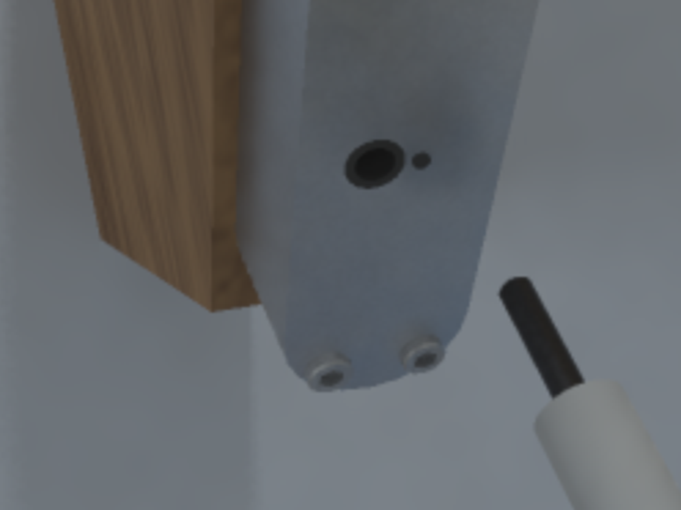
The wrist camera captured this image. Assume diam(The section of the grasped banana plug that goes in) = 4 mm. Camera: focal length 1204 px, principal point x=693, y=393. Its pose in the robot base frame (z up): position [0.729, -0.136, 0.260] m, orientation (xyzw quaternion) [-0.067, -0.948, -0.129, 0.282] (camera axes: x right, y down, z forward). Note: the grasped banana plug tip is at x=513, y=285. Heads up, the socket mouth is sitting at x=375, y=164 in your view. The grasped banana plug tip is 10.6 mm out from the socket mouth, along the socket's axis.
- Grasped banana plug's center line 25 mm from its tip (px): x=607, y=463
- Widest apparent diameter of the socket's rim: 43 px
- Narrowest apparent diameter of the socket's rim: 31 px
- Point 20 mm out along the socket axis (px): x=446, y=299
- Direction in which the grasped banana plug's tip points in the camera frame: [-0.45, -0.78, 0.44]
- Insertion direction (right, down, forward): [-0.47, -0.75, 0.47]
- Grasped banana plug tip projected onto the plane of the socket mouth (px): x=476, y=221
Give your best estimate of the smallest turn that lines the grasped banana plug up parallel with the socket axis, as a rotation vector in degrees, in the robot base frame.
[3, 0, 0]
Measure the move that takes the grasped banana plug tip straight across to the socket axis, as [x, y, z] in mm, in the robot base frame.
[13.3, -8.2, 6.3]
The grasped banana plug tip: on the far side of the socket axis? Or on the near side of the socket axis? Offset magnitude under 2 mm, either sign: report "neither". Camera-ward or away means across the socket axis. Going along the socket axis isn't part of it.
Far side
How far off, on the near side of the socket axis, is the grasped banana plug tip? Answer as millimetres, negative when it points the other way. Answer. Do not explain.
-15.5
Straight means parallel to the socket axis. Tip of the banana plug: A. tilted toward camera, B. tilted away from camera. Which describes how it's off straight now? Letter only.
A
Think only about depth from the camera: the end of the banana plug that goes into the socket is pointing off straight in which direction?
Toward the camera
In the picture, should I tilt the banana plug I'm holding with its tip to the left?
Yes
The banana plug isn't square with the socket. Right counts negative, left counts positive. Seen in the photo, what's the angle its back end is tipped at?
1.5°
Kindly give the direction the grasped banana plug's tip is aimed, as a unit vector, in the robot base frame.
[0.00, -0.65, -0.76]
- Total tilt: 2.9°
